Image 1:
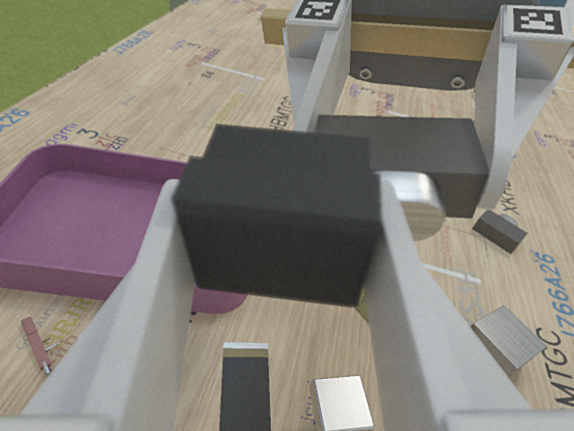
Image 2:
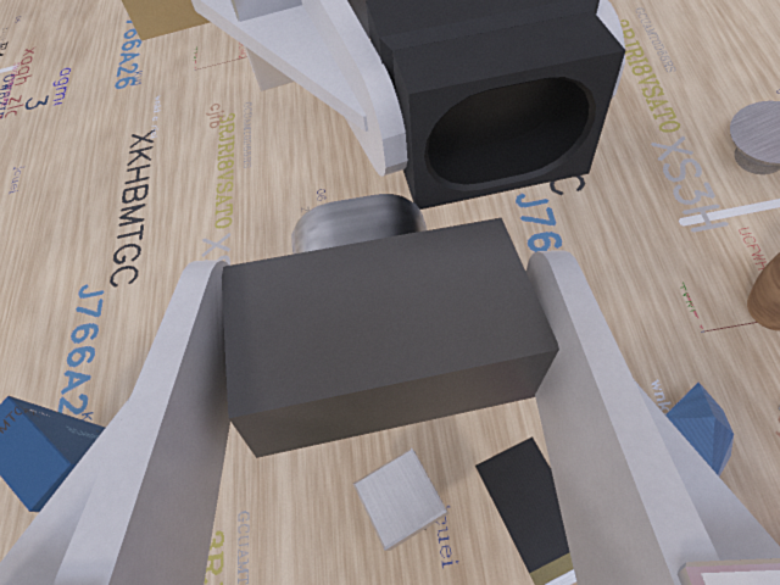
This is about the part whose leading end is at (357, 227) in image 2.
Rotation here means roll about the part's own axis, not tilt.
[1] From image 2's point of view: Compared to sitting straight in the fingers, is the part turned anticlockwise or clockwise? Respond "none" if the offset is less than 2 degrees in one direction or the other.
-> none

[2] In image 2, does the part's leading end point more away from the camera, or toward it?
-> Away
